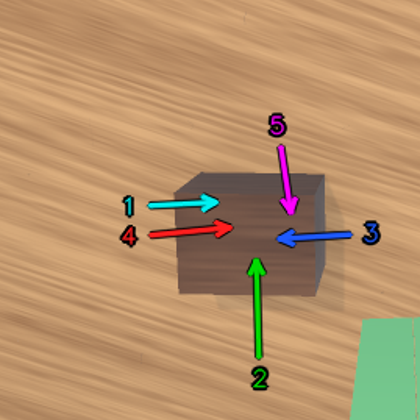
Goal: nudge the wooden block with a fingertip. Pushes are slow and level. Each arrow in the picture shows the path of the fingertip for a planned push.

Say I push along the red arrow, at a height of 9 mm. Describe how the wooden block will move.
It slides along with almost no turn.
